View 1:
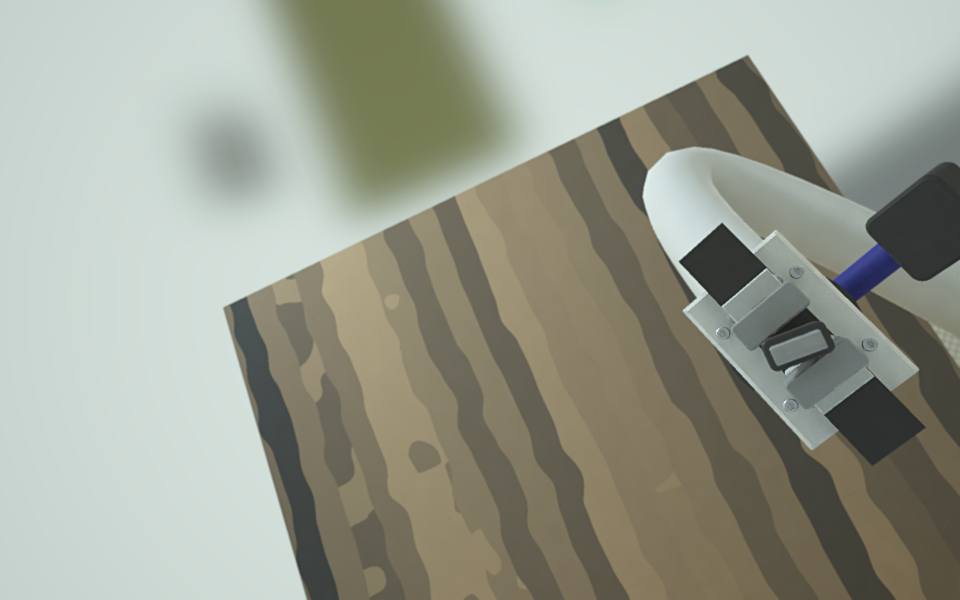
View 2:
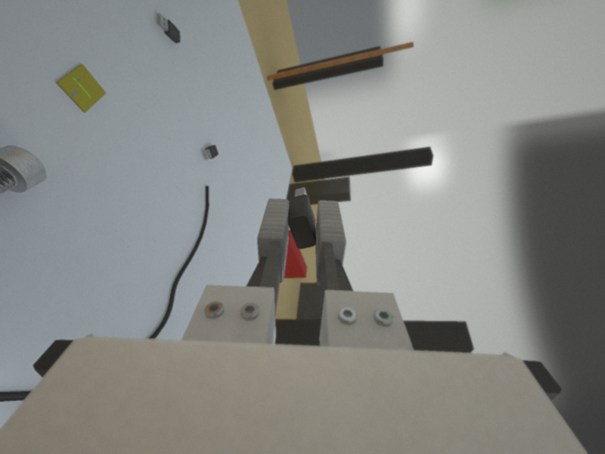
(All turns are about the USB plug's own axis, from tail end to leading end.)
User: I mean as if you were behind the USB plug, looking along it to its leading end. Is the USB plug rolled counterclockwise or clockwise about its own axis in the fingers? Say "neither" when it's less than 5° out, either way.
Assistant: Counterclockwise
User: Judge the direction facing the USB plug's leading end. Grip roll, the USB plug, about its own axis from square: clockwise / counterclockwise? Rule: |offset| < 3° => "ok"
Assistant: Clockwise
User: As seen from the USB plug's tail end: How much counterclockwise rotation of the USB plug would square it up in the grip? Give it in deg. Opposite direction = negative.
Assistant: -19
